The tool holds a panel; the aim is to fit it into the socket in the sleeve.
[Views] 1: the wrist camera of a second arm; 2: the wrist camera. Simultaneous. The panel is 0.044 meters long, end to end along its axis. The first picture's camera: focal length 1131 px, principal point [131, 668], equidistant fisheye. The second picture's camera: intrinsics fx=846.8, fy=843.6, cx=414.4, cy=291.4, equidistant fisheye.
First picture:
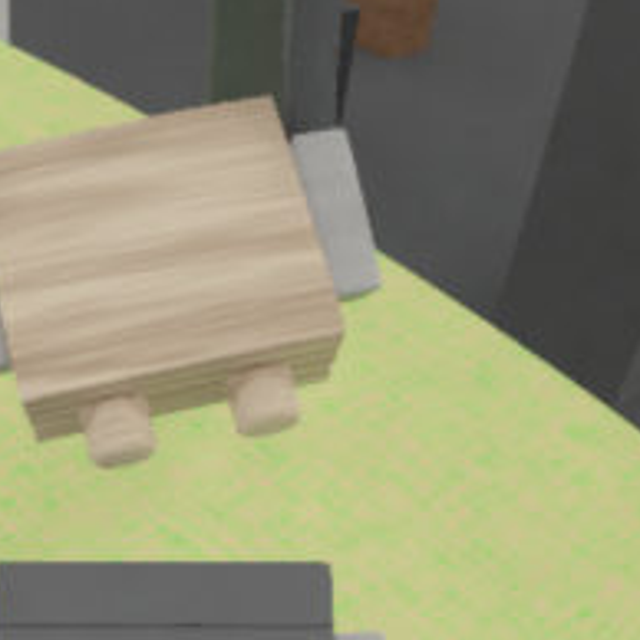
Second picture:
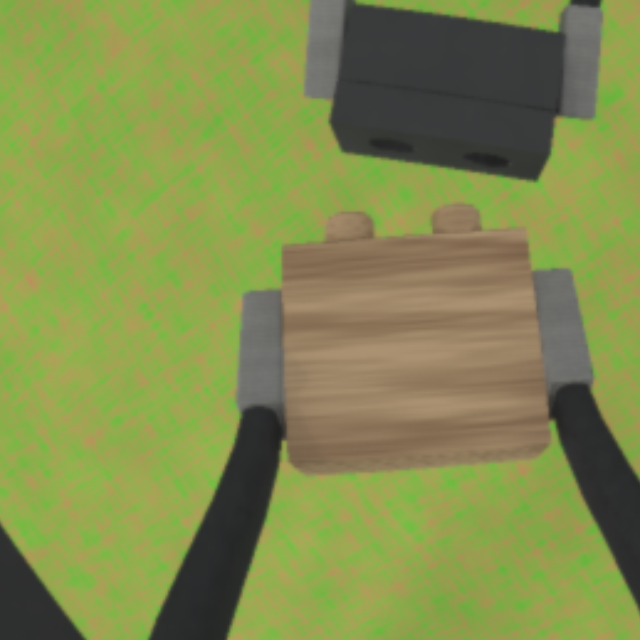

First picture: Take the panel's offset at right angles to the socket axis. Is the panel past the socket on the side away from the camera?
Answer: No
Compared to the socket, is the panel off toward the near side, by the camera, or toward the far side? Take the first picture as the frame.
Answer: Toward the near side, 12.9 mm.
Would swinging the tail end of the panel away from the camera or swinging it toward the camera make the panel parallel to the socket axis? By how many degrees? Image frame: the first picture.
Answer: 13.3° away
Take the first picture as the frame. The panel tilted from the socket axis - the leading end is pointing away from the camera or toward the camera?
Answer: Away
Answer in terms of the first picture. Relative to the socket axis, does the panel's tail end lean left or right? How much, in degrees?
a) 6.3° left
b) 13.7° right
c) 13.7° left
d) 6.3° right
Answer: c
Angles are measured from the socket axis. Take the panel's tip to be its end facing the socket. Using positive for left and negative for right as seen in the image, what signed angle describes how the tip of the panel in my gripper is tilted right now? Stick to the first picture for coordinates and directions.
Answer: -13.7°
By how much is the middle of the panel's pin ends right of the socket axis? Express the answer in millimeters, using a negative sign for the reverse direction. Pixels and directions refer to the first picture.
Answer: 3.9
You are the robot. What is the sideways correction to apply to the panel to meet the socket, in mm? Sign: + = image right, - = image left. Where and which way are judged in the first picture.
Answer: -3.9 mm
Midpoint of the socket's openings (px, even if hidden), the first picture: [165, 595]
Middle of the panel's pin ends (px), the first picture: [198, 442]
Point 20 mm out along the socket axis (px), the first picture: [168, 462]
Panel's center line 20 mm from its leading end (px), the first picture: [162, 302]
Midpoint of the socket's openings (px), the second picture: [439, 153]
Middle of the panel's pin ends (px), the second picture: [402, 215]
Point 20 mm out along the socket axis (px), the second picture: [423, 252]
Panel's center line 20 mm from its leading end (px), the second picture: [410, 323]
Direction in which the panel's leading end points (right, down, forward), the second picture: [-0.07, -0.94, 0.32]
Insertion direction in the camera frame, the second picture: [0.16, -0.98, 0.09]
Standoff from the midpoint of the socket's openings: 15.8 mm
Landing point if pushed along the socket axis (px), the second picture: [416, 131]
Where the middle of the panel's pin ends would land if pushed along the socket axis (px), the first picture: [197, 555]
